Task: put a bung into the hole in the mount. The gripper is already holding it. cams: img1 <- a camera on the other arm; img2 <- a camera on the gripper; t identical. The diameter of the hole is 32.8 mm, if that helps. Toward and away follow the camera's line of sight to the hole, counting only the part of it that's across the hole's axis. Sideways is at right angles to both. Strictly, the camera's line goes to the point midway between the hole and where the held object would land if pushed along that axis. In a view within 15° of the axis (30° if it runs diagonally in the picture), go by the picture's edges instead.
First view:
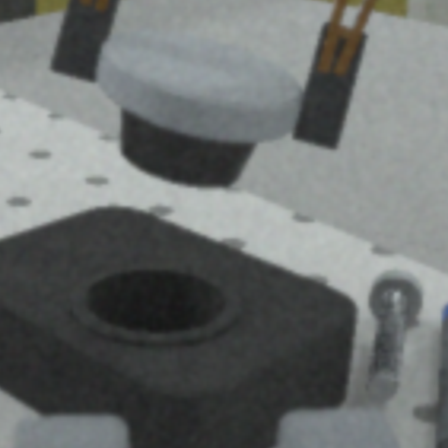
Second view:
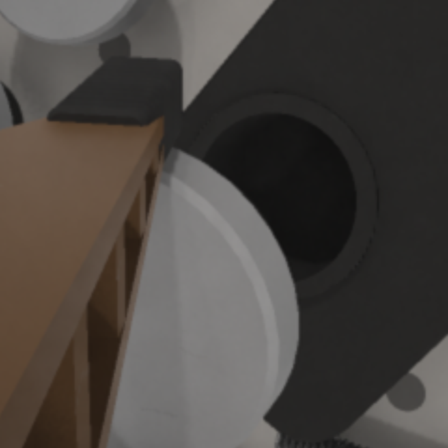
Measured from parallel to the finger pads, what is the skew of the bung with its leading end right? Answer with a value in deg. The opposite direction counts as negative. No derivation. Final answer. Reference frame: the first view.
0
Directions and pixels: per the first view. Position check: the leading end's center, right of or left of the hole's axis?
right
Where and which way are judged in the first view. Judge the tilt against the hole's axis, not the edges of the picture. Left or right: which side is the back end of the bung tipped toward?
Right
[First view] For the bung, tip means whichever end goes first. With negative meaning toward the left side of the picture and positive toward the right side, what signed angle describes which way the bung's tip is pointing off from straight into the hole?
-11°
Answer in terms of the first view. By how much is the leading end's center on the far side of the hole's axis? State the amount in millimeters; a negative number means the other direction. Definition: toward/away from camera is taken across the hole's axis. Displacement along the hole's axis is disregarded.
0.5
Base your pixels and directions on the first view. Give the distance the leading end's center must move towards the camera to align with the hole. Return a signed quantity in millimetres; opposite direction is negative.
0.5
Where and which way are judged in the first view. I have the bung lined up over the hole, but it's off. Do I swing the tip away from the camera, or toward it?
Toward the camera.
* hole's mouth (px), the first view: [155, 299]
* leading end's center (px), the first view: [179, 161]
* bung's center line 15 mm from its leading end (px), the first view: [196, 99]
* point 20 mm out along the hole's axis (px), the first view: [158, 221]
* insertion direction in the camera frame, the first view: [-0.02, 0.96, 0.29]
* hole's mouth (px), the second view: [273, 198]
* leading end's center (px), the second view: [196, 254]
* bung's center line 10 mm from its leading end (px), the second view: [164, 281]
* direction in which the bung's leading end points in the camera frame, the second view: [0.36, -0.29, 0.88]
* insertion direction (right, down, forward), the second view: [0.34, -0.10, 0.93]
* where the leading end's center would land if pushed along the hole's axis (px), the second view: [276, 220]
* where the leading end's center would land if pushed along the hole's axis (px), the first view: [172, 299]
